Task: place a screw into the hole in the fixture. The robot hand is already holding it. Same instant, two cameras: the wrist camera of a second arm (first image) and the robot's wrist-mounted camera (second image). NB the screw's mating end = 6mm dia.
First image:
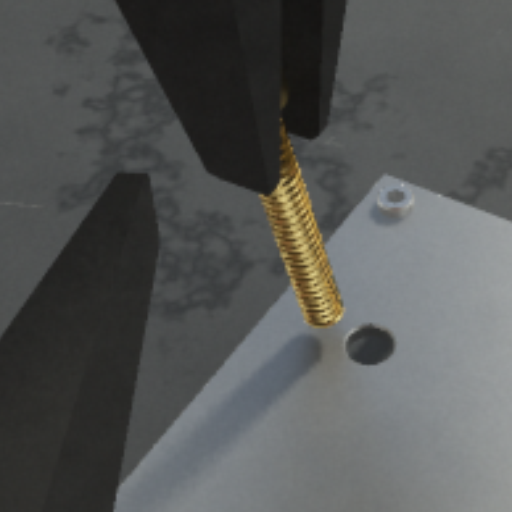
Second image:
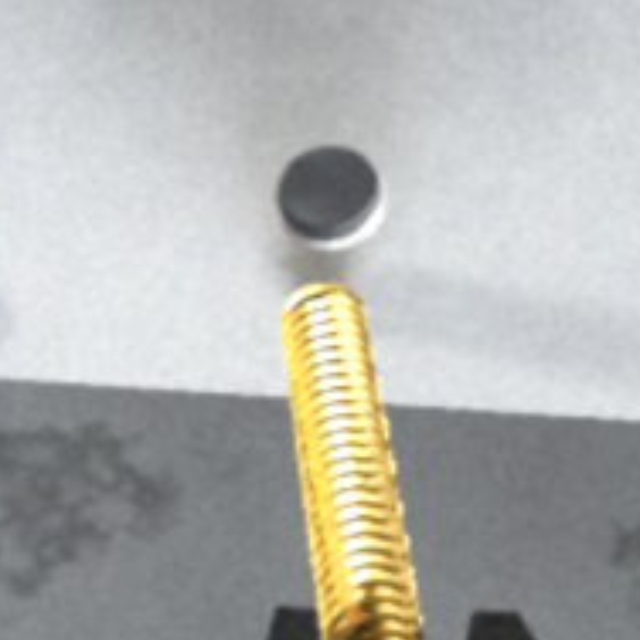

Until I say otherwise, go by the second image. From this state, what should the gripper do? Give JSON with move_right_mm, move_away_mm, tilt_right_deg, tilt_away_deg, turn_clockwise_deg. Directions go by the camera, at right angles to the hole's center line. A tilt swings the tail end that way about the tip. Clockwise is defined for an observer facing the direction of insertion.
{"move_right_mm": 1.4, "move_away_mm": -6.9, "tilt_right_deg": -2, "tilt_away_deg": -8, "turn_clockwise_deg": 0}
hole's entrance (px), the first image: [369, 344]
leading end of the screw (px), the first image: [324, 313]
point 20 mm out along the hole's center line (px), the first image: [360, 247]
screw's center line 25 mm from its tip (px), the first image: [280, 186]
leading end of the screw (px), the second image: [322, 314]
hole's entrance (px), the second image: [329, 198]
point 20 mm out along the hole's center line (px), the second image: [351, 366]
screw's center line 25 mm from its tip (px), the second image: [364, 584]
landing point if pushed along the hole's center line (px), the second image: [319, 290]
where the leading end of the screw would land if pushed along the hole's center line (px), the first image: [326, 327]
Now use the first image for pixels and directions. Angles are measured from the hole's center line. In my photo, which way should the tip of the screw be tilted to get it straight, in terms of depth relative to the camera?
Away from the camera
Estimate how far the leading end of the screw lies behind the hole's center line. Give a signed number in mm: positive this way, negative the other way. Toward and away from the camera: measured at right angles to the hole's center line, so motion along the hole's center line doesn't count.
+3.9
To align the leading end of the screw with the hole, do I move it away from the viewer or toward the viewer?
toward
